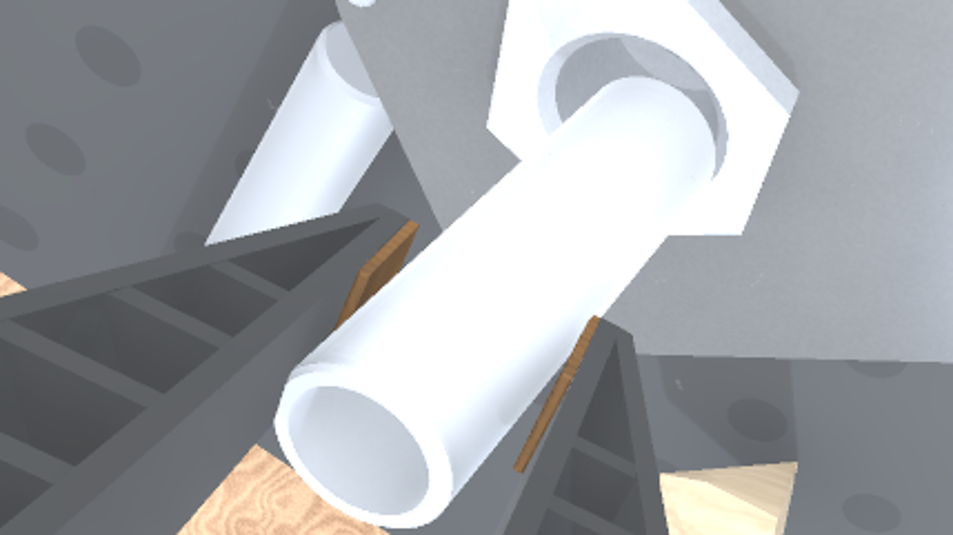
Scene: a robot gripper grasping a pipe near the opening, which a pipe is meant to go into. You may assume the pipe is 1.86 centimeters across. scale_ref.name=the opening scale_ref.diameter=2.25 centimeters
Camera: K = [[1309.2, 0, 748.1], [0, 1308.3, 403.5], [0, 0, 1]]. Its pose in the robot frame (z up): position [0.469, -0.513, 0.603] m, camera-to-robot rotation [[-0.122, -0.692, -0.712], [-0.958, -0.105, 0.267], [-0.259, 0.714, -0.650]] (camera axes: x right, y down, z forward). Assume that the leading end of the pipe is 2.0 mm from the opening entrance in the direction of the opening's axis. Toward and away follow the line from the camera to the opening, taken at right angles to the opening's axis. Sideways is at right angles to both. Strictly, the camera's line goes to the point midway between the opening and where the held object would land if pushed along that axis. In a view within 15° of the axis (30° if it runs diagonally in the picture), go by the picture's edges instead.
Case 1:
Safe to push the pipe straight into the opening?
No. Tilt the pipe's back end 8.7° right and 7.5° to the far side, pivoting on its tip. Shift the pipe 3 mm left. Then push it straight in.

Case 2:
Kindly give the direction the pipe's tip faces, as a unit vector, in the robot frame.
[-0.19, -0.06, -0.98]

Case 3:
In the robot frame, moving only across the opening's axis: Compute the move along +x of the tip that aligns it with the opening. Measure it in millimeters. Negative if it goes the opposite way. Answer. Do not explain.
+2

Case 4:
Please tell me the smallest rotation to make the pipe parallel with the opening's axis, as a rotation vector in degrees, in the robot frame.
[3, -11, 0]

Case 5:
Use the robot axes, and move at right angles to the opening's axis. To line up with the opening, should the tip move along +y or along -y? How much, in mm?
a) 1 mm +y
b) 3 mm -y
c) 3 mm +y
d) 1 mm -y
c
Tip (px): [648, 145]
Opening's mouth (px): [631, 122]
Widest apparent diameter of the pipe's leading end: 145 px
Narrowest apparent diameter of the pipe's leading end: 118 px
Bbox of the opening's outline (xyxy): [550, 45, 714, 191]
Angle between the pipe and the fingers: 19.4°
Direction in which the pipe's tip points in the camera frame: [0.33, -0.56, 0.76]
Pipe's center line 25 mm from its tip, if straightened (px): [583, 269]
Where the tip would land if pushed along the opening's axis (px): [653, 136]
